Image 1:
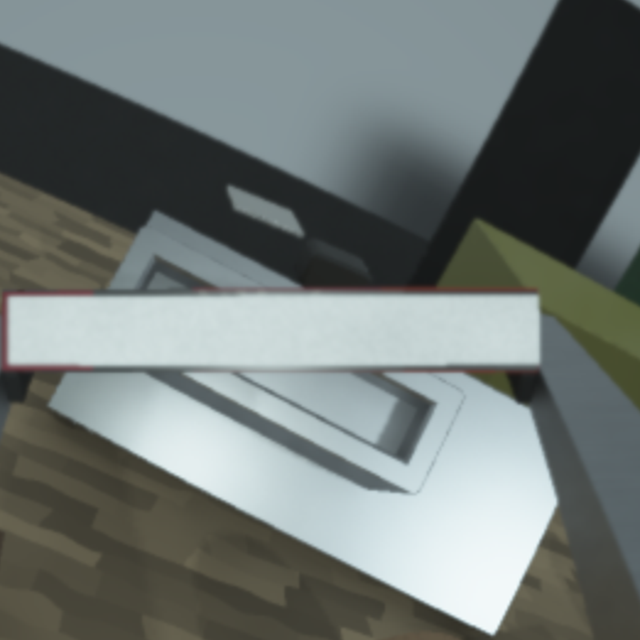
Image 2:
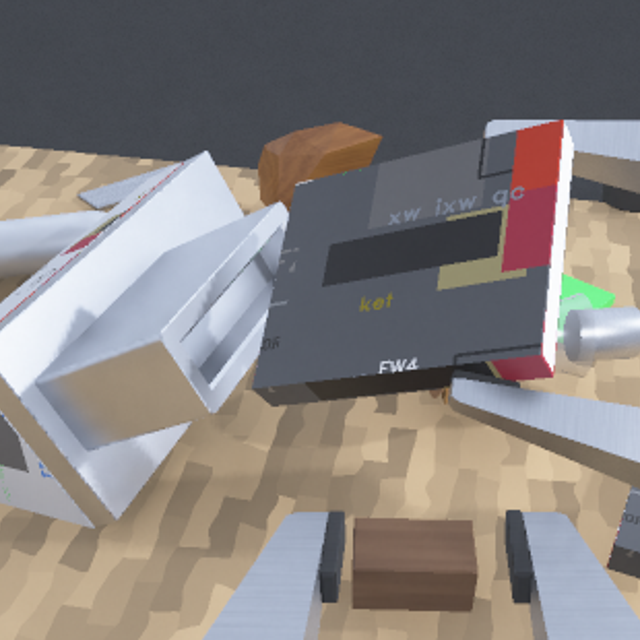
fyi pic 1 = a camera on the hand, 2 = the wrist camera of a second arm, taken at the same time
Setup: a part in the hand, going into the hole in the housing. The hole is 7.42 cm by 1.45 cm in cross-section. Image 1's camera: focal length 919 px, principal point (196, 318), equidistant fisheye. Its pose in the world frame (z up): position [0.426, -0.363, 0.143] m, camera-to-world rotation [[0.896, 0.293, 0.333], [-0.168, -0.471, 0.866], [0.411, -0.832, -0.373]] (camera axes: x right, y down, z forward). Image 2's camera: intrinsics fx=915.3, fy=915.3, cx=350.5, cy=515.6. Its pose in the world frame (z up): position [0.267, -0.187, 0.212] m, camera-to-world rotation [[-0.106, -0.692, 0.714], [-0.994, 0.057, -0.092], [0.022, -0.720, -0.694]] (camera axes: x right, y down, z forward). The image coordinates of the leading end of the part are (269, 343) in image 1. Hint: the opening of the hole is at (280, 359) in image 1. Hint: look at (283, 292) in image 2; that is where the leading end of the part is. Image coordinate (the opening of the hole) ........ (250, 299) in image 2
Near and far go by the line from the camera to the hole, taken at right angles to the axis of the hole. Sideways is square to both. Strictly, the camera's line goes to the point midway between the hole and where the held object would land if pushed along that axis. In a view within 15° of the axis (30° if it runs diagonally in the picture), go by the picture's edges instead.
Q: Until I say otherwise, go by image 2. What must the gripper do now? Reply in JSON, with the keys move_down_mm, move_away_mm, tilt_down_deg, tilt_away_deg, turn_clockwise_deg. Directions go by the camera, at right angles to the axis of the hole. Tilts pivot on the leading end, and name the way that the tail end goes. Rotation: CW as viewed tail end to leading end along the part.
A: {"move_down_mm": -1.5, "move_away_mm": 4.0, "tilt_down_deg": -9, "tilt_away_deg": -1, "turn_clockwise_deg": 28}
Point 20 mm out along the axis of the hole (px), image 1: (290, 348)
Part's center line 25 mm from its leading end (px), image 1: (269, 340)
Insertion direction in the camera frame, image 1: [-0.01, 0.16, 0.99]
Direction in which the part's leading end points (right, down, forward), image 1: [0.08, 0.05, 1.00]
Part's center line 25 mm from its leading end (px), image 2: (357, 279)
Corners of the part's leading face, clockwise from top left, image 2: (294, 184), (312, 206), (271, 406), (250, 388)
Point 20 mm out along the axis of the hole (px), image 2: (302, 279)
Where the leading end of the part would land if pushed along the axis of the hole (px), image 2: (245, 306)
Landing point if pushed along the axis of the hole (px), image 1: (263, 351)
